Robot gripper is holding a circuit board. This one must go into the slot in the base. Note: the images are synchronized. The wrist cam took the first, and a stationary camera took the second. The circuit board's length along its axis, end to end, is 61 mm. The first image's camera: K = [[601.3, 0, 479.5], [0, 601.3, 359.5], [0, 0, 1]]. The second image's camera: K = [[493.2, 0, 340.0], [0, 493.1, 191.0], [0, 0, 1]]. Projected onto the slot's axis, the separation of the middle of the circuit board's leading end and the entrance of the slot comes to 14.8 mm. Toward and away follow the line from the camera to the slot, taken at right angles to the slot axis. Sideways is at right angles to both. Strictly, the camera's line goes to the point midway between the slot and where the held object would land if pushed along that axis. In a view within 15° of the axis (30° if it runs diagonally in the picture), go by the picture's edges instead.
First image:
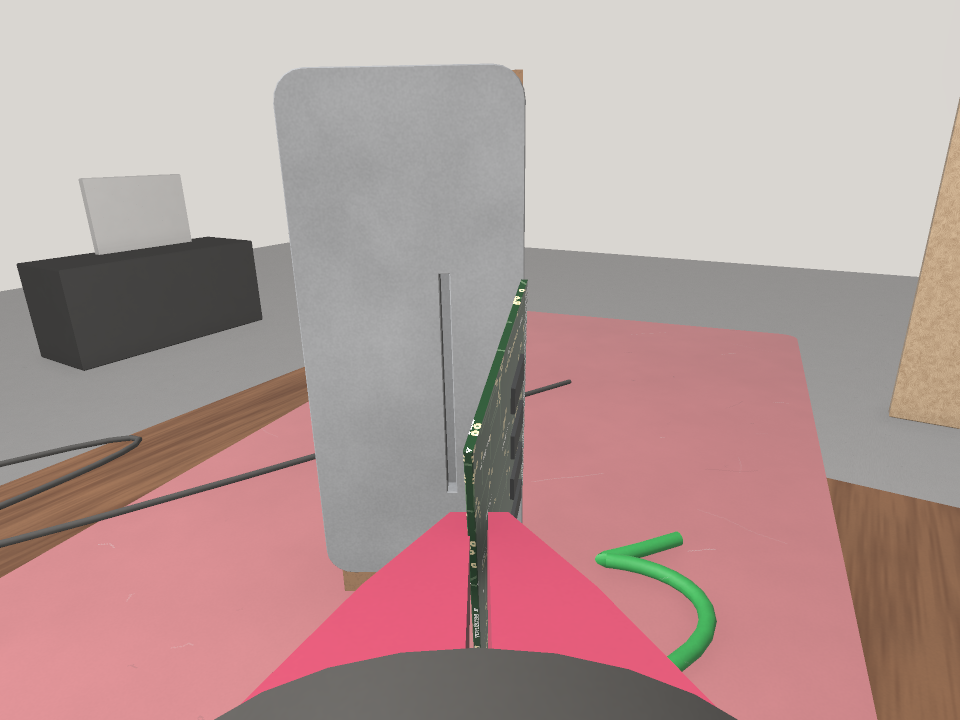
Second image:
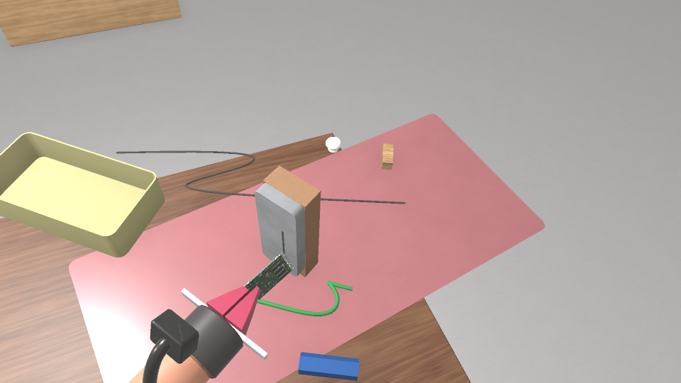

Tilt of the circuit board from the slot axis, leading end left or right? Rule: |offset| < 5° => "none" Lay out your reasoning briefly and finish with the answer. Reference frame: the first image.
Leading end at (522, 392)
50 mm back along its center line: (485, 539)
If it were straight, that would be at (538, 491)
The difference has a component of 52.5 px left
At about 5.04 px/mm, that's 52.5 / 5.04 = 10.4 mm
Its rear end leans asin(10.4 / 50) = 12° that way, so its leading end points right
Answer: right
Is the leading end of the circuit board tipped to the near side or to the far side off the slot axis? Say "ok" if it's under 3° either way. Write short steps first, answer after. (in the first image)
If it were straight, the circuit board would be seen about 23° from end-on
It's seen about 38° from end-on
Its rear end leans 38 - 23 = 15° to the far side, so its leading end points to the near side
Answer: near side
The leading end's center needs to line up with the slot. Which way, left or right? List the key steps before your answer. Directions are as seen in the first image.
Leading end at (522, 392), slot at (448, 390)
Gap along the axis ≈ 14.8 mm
Pushed straight in, it lands at (519, 373)
Its miss has a component of 70.8 px right
Scale that way ≈ 3.38 px/mm
Offset = 70.8 / 3.38 = 20.9 mm
Answer: left
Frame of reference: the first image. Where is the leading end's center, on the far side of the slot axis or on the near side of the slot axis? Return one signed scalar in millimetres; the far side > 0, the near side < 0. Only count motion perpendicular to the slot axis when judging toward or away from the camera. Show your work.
The first image: leading end at (522, 392), slot at (448, 390)
The second image: leading end at (288, 260), slot at (283, 245)
Let g be the gap along the axis, d the offset away from the first image's camera, and s the offset to the right in the first image
s ≈ 21.0 mm
In the first image it looks -2.0 mm out along the axis: 0.38 g + 0.91 d - 0.14 s = -2.0
In the second image it looks 8.9 mm out along the axis: 0.92 g + 0.35 d - 0.14 s = 8.9
Solving: g = 14.8 mm, d = -5.2 mm
Answer: -5.2
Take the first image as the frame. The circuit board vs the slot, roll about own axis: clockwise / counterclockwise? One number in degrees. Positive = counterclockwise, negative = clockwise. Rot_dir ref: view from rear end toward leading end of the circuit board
-1
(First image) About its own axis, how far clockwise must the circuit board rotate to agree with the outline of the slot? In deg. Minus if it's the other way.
-1
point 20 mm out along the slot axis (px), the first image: (444, 418)
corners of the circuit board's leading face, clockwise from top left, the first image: (521, 283), (527, 284), (523, 479), (517, 478)
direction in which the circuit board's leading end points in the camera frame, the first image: [0.21, -0.56, 0.80]
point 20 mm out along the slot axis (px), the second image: (273, 256)
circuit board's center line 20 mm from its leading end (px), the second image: (276, 271)
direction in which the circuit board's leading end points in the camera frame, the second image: [0.73, -0.64, 0.22]
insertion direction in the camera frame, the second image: [0.58, -0.62, 0.52]
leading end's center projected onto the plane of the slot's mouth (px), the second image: (295, 252)
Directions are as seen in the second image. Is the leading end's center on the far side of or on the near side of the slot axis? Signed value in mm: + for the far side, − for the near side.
-12.4
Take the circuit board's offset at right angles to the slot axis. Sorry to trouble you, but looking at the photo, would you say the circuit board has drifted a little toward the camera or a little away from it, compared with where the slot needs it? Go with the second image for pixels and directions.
toward
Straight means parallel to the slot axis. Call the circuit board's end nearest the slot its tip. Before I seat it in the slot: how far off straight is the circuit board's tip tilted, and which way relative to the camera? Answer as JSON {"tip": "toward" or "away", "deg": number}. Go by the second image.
{"tip": "toward", "deg": 19}
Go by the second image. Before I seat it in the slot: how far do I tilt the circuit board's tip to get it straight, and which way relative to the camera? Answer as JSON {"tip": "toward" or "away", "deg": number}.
{"tip": "away", "deg": 19}
